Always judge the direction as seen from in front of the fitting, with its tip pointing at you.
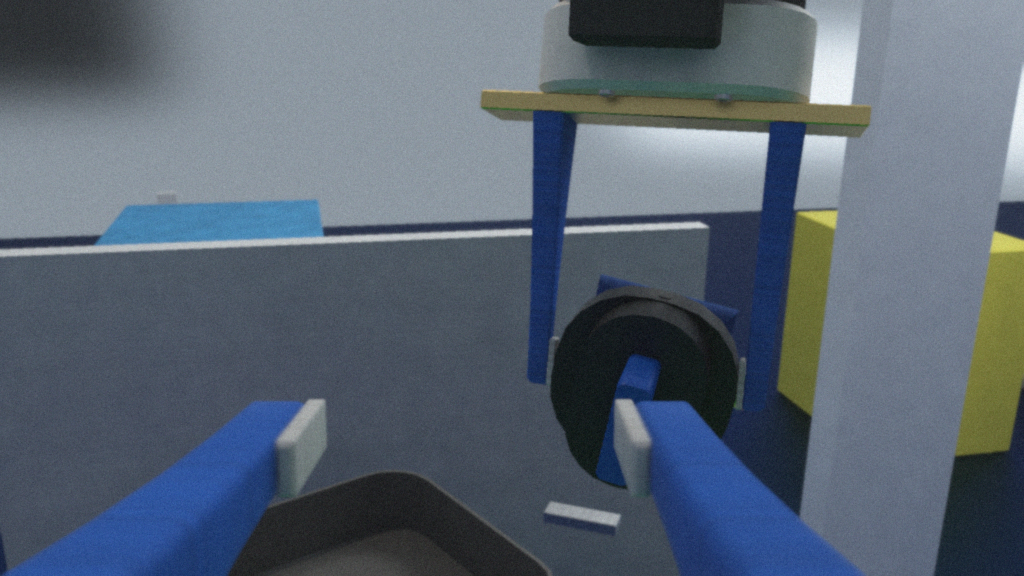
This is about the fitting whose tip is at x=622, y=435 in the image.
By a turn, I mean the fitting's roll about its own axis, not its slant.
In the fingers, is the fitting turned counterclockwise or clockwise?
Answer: Clockwise
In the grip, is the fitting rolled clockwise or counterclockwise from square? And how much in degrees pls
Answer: Clockwise, 10 deg
